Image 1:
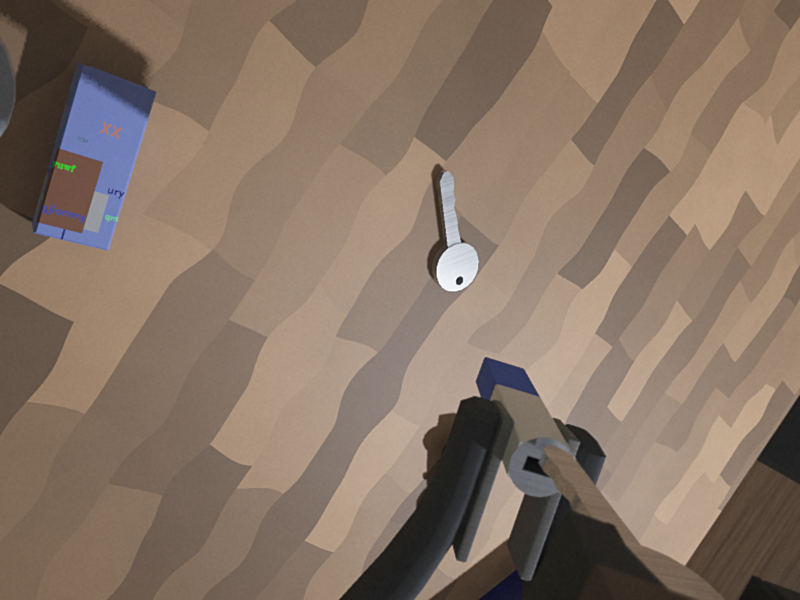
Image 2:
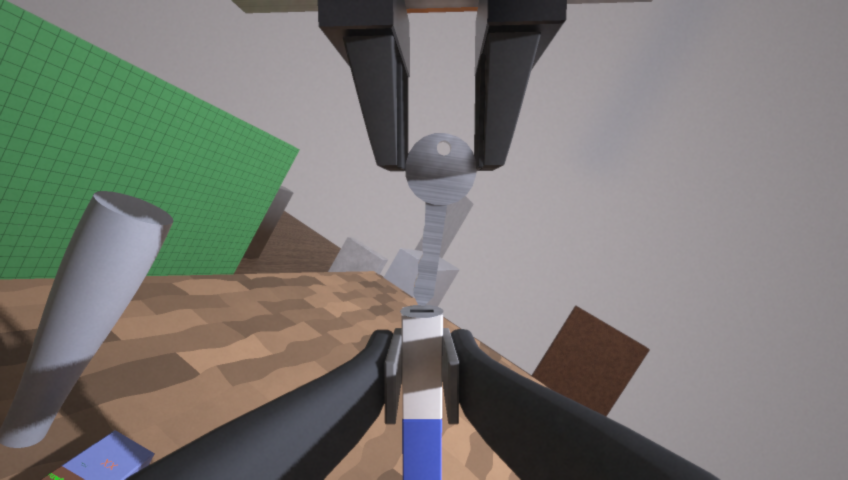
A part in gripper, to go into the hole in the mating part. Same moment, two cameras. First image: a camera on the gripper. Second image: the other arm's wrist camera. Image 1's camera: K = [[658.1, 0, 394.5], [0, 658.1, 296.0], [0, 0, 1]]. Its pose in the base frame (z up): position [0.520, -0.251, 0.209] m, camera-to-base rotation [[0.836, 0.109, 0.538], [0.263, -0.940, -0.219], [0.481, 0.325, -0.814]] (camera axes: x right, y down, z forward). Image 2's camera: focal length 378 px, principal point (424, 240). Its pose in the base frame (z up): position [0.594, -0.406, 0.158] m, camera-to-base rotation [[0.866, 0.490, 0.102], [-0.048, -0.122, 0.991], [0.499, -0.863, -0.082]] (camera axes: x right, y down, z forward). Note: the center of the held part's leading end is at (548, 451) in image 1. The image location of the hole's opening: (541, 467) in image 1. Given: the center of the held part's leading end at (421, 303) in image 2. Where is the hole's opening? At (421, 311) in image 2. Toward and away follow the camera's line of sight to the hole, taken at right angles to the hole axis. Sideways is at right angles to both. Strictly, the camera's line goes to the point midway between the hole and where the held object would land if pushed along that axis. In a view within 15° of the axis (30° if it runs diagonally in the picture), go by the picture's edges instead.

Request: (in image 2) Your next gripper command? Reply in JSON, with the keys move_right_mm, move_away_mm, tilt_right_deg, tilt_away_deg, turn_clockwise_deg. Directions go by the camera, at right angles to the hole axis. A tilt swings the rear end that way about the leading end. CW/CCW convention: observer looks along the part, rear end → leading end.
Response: {"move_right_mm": 0.2, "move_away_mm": -4.0, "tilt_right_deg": -8, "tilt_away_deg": 0, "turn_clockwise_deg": 1}
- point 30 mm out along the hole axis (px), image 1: (585, 565)
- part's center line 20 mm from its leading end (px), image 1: (593, 513)
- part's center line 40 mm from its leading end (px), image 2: (440, 167)
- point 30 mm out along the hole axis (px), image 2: (421, 205)
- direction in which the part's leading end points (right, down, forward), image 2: [-0.14, 0.98, 0.13]
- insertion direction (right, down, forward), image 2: [0.00, 0.99, 0.12]
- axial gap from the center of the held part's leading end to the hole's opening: 0.9 mm
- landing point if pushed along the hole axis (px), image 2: (421, 306)
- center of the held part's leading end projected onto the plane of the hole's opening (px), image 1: (547, 448)
